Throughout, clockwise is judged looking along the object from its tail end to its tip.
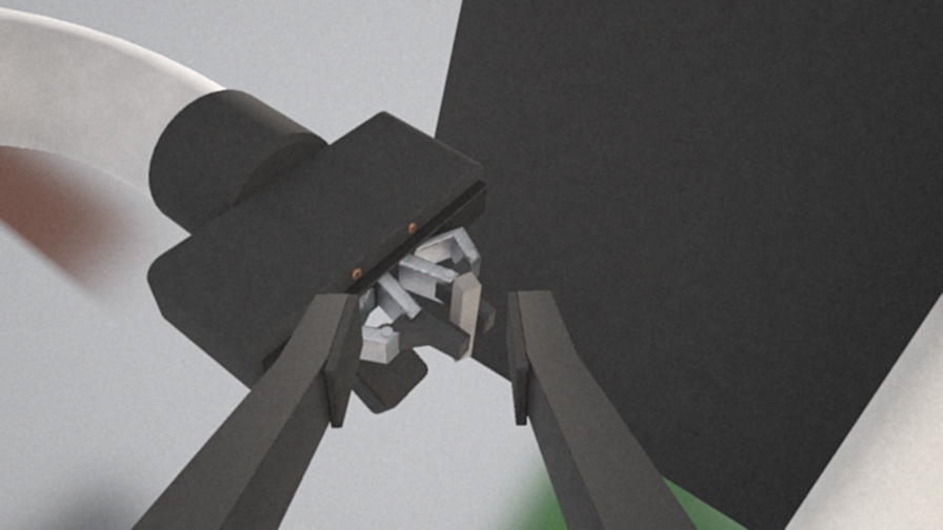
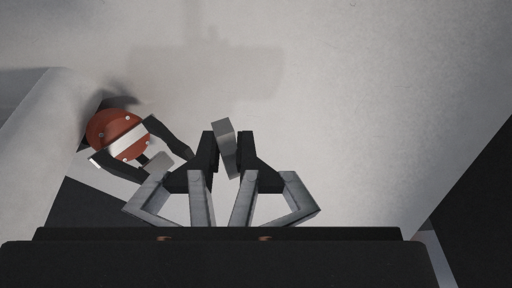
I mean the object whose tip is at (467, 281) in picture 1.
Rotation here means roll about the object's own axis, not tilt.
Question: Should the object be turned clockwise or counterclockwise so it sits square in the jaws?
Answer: clockwise
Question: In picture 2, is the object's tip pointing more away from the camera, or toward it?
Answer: away
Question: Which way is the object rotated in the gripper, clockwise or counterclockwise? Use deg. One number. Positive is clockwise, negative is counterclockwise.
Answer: -23
